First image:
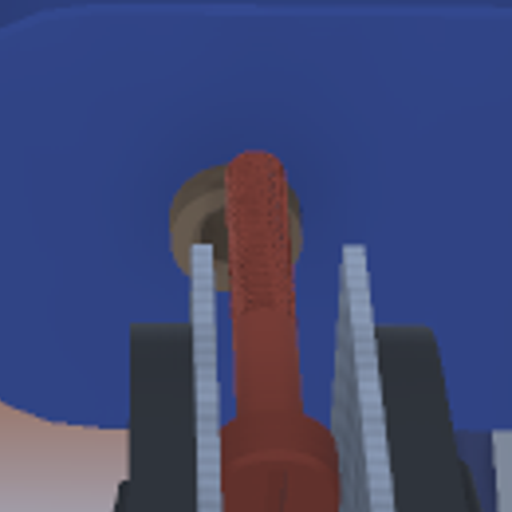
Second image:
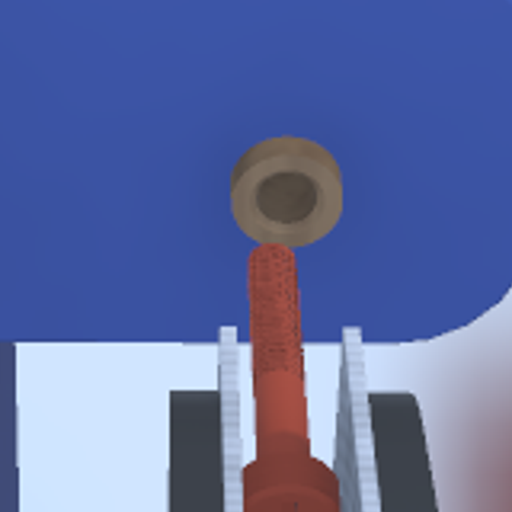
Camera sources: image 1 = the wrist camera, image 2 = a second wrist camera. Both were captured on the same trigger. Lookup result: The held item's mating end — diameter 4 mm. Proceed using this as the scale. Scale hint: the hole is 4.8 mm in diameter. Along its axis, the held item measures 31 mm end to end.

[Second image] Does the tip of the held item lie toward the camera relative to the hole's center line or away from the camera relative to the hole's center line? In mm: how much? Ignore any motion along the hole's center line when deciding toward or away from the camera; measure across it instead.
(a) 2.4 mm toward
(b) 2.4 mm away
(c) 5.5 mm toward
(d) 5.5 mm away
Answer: d

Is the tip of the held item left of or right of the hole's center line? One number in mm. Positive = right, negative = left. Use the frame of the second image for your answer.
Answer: -1.6

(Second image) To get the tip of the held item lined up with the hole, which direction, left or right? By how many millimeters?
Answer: right, 1.6 mm
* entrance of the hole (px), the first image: [236, 240]
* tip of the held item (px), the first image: [255, 173]
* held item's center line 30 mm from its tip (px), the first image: [274, 489]
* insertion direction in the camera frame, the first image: [0.00, -0.57, 0.82]
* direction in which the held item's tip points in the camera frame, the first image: [0.00, -0.57, 0.82]
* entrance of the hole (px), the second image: [287, 202]
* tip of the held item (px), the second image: [271, 261]
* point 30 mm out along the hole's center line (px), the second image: [306, 453]
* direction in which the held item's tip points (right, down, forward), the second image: [0.00, -0.57, 0.82]
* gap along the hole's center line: 0.1 mm
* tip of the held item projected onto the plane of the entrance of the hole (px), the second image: [271, 260]
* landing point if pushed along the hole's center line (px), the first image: [255, 172]
